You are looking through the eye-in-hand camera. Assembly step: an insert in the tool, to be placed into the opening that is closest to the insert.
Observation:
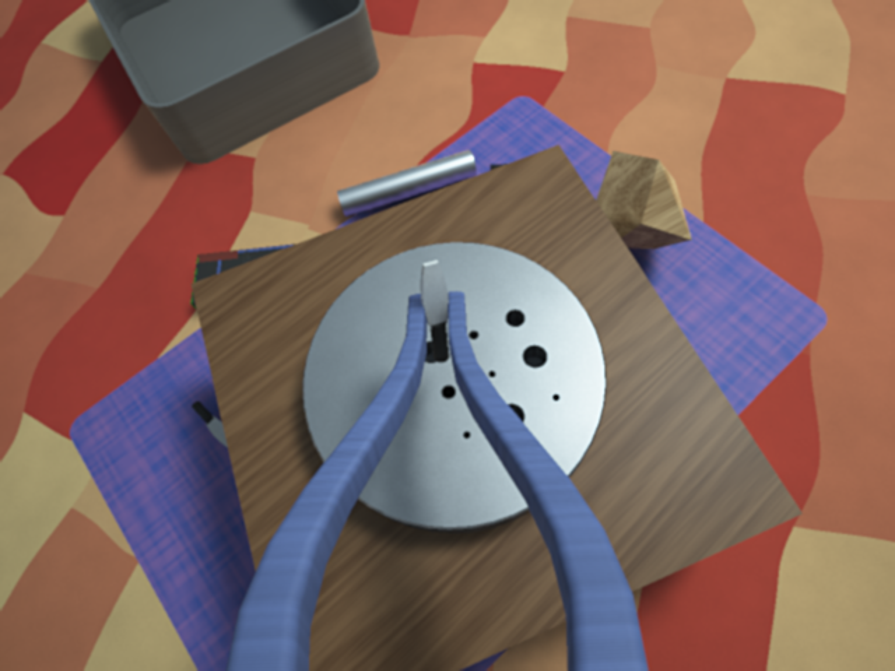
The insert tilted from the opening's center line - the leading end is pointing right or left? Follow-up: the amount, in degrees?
Left, 6°
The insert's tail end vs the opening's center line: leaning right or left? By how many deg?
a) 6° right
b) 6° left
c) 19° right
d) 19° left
a
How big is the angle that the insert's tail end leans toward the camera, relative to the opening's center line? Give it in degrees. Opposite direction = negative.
-24
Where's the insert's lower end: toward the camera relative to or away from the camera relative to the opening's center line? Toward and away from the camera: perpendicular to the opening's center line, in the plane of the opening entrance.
Away
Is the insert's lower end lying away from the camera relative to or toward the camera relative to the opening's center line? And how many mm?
Away, 3.4 mm
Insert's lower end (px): (441, 357)
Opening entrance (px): (448, 392)
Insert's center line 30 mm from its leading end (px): (431, 270)
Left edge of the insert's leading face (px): (433, 359)
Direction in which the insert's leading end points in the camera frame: [0.08, 0.75, 0.65]
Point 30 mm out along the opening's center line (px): (439, 356)
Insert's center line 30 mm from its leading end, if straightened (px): (429, 310)
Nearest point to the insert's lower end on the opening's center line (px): (442, 368)
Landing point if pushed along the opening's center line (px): (447, 381)
